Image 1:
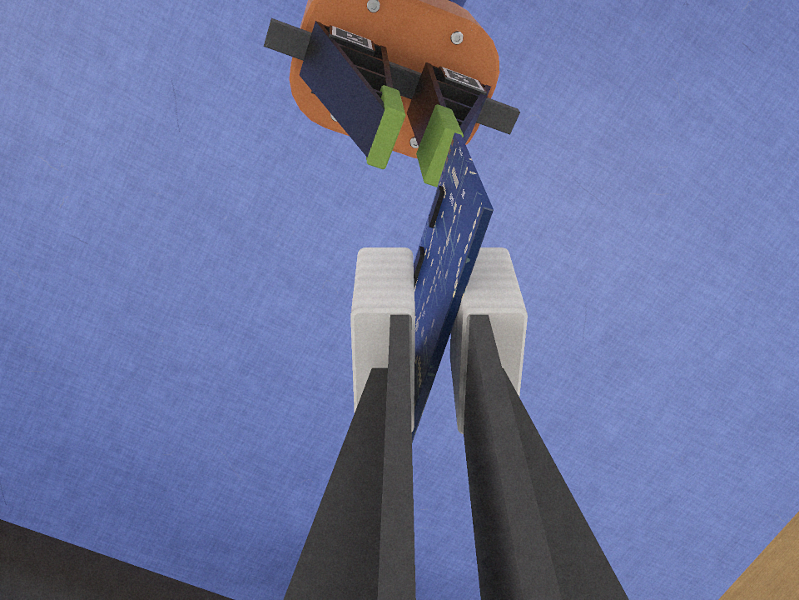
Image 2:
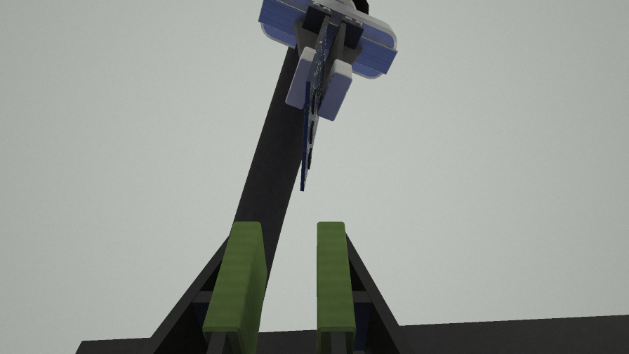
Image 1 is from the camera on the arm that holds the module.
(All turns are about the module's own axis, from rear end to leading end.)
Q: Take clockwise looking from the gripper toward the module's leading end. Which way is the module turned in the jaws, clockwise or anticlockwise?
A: Clockwise
